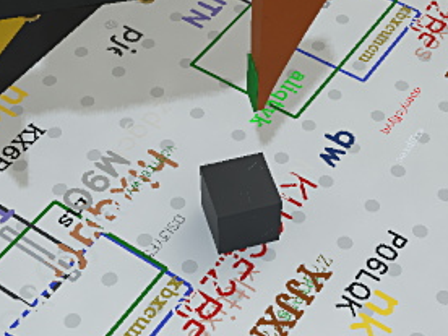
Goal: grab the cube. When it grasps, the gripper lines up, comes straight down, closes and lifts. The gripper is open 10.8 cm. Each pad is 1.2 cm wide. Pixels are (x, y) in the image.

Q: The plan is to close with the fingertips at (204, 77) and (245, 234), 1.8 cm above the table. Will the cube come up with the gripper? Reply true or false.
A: true
